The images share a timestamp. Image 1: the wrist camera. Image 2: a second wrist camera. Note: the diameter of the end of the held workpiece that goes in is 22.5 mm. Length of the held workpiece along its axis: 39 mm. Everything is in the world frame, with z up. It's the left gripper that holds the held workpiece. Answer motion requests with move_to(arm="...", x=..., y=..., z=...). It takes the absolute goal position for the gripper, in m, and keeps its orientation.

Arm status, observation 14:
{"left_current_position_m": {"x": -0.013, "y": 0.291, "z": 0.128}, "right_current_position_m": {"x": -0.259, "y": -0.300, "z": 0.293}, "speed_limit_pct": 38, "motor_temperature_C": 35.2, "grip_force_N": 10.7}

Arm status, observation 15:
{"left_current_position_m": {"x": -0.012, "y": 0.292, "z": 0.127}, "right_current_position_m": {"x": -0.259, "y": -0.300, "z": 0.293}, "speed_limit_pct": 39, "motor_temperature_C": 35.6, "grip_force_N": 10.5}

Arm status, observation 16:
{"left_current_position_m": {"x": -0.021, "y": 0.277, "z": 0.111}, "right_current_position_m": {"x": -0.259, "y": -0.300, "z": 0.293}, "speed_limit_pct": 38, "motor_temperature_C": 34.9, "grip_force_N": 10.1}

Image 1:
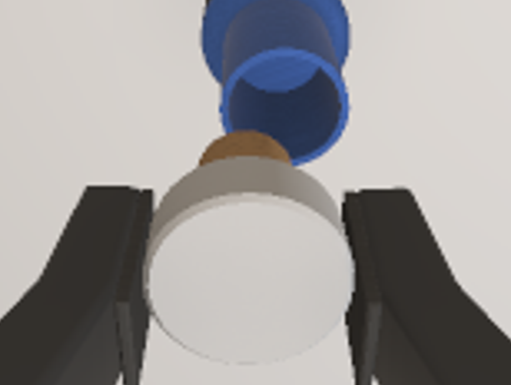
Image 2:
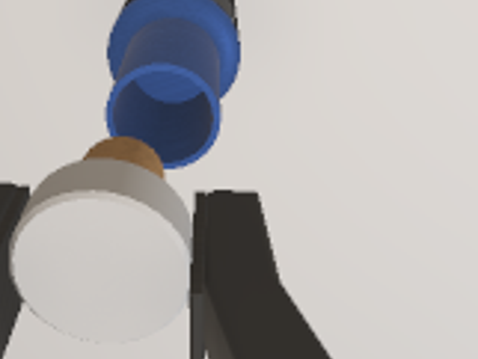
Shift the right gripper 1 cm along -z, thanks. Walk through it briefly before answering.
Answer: Now at {"x": -0.259, "y": -0.300, "z": 0.293}
Move by {"x": 0.000, "y": 0.000, "z": -0.010}
x: -0.259 + 0.000 = -0.259
y: -0.300 + 0.000 = -0.300
z: 0.293 - 0.010 = 0.283
Answer: move_to(arm="right", x=-0.259, y=-0.300, z=0.283)

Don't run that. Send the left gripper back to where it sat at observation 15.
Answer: move_to(arm="left", x=-0.012, y=0.292, z=0.127)
